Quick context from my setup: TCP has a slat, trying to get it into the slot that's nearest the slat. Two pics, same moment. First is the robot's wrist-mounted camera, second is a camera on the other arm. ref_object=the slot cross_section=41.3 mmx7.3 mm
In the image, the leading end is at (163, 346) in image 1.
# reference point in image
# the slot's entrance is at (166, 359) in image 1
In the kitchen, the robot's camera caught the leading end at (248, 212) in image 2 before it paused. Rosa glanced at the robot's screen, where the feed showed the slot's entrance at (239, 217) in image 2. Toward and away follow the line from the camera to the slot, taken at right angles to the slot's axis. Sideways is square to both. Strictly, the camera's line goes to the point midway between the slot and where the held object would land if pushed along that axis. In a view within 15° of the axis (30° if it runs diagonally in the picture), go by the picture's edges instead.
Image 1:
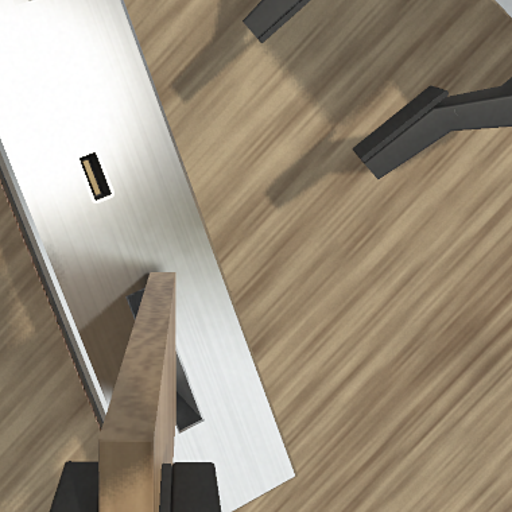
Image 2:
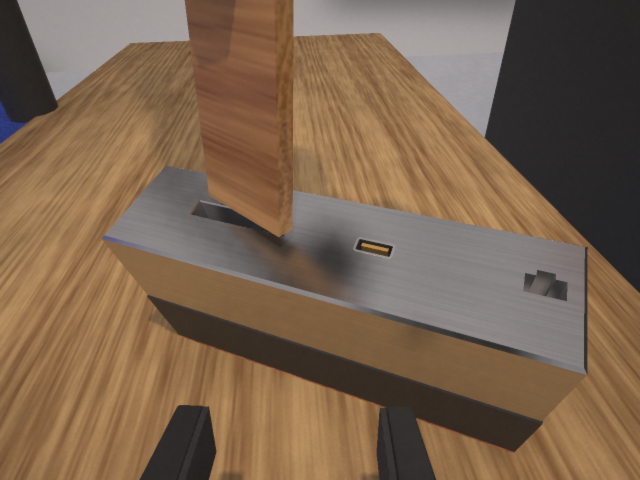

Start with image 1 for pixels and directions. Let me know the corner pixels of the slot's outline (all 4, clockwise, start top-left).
(127, 297), (151, 286), (202, 419), (179, 431)
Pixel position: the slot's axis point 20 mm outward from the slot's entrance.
(187, 380)
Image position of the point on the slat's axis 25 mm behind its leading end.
(158, 380)
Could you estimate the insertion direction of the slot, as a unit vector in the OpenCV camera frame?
[-0.29, -0.02, 0.96]
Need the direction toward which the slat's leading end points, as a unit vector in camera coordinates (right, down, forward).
[0.02, -0.09, 1.00]
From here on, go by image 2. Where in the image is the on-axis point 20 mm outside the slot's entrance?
(224, 179)
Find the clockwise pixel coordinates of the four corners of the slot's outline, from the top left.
(200, 201), (290, 221), (282, 235), (190, 213)
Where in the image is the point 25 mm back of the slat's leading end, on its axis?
(244, 149)
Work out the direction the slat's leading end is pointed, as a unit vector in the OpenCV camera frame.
[-0.04, 0.82, 0.57]
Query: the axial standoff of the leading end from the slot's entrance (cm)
0.4
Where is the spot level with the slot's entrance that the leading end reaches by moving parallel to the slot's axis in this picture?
(251, 219)
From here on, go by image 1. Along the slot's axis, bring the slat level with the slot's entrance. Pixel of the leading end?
(159, 342)
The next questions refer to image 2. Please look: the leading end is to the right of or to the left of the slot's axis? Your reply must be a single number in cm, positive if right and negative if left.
0.4
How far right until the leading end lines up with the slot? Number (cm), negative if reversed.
-0.4
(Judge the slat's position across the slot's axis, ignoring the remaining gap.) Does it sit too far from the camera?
No.
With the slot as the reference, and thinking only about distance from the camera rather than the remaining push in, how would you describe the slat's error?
Closer to the camera than the target
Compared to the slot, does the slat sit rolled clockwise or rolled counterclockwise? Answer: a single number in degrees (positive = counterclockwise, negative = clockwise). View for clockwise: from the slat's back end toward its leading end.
-20
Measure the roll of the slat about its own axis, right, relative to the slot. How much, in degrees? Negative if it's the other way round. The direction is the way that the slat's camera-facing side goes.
-20
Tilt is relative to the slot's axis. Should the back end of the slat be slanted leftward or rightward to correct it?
It should be slanted leftward.
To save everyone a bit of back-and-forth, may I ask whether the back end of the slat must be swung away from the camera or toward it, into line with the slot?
Toward
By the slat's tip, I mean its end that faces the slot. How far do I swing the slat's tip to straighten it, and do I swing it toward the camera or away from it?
12°, away from the camera
